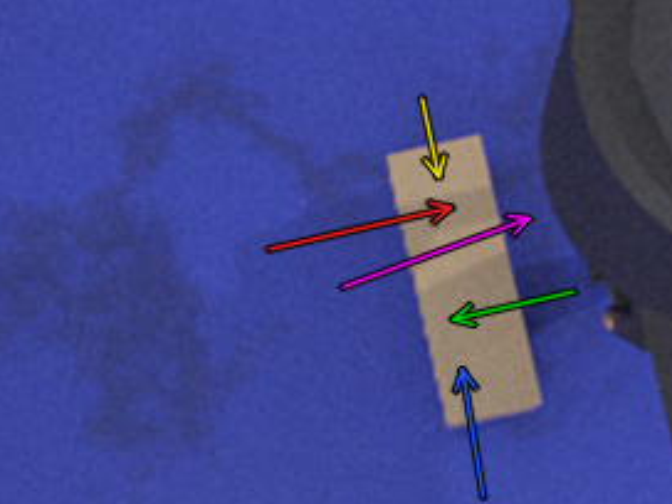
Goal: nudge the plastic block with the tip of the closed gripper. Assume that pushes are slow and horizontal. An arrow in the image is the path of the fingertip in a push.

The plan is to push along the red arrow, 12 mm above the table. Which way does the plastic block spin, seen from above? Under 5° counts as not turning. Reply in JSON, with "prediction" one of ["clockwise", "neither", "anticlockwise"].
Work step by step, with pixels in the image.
The push goes from (269, 249) to (450, 207).
In the image, it goes mostly right.
The center of mass is at (462, 287).
The push's line passes above the center of mass.
Pushing right, above the center of mass, turns it clockwise.
Answer: {"prediction": "clockwise"}
